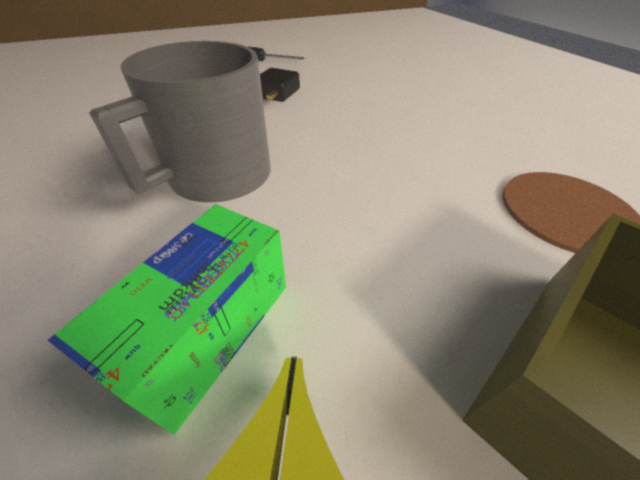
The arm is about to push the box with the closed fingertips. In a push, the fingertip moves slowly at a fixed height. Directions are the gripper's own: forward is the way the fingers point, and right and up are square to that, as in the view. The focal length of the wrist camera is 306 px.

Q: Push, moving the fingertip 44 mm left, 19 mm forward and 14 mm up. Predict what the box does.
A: It slides along with almost no turn.
